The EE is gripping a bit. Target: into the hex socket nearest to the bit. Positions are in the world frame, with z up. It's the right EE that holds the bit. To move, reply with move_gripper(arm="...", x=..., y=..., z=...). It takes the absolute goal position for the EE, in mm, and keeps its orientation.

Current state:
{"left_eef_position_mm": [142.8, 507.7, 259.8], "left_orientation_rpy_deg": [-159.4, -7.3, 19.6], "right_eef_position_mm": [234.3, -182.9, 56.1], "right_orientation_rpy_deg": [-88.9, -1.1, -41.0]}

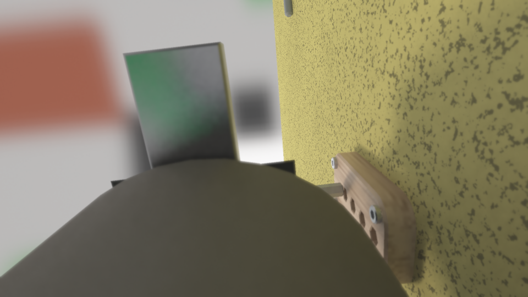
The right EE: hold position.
move_gripper(arm="right", x=234.3, y=-182.9, z=56.1)
